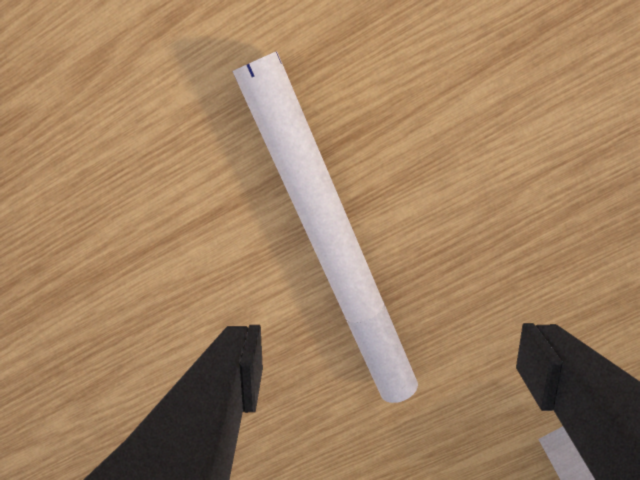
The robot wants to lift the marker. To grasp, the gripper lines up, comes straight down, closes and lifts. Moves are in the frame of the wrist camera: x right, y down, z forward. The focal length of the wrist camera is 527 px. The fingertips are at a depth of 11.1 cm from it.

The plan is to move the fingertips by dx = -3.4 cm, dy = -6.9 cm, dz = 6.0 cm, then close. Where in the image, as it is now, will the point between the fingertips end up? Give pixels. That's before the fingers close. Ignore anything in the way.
[260, 96]

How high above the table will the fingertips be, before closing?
1.4 cm

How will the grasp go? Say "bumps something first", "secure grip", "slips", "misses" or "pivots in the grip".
slips
